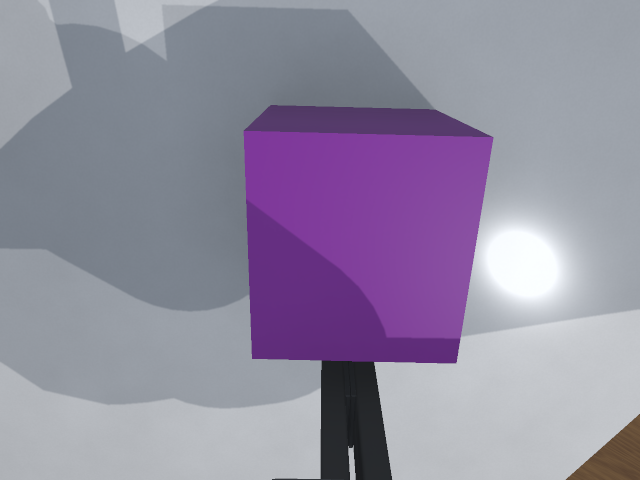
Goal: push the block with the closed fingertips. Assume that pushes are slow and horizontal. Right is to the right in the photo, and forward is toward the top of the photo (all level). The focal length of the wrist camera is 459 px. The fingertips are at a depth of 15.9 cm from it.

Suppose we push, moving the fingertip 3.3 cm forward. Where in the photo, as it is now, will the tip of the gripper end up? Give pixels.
(348, 274)

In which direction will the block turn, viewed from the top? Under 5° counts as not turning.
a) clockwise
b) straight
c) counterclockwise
b
